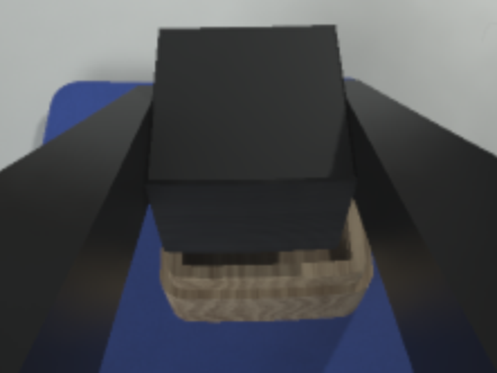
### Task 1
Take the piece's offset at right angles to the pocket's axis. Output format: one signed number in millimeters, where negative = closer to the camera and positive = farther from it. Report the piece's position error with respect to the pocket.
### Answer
-1.4
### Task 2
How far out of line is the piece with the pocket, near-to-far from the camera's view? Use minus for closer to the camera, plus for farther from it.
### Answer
-1.4 mm
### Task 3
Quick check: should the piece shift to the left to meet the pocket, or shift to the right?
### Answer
It should shift to the right.
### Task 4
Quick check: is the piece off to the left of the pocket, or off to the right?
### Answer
It's off to the left.
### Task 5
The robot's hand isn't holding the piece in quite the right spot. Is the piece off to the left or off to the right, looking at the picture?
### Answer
It's off to the left.
